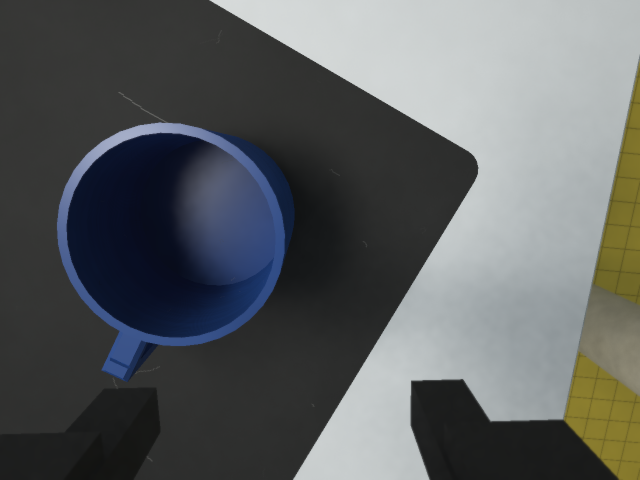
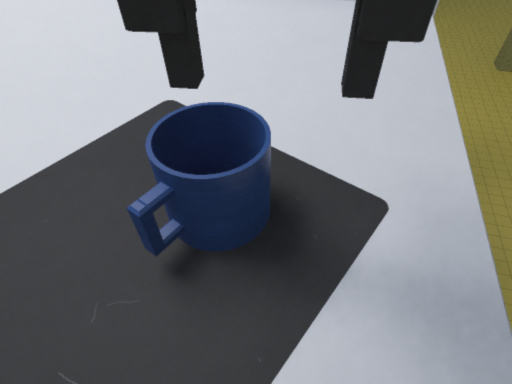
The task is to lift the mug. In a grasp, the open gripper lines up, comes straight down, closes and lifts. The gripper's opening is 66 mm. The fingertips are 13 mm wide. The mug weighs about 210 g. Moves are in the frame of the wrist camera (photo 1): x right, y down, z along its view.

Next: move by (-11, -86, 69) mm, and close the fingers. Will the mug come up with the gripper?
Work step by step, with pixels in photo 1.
Open fingertips: (190, 138) and (349, 134)
Their height above the table: 52 mm
Way in: a finger hits the mug at (134, 127).
Answer: No

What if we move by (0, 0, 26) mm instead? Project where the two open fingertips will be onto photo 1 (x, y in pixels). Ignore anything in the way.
(187, 378) and (394, 373)

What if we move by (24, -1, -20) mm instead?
(234, 436) and (535, 428)

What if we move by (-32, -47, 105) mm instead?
(169, 235) and (303, 231)

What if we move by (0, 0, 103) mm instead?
(233, 330) and (368, 327)

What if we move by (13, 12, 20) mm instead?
(224, 425) and (439, 419)
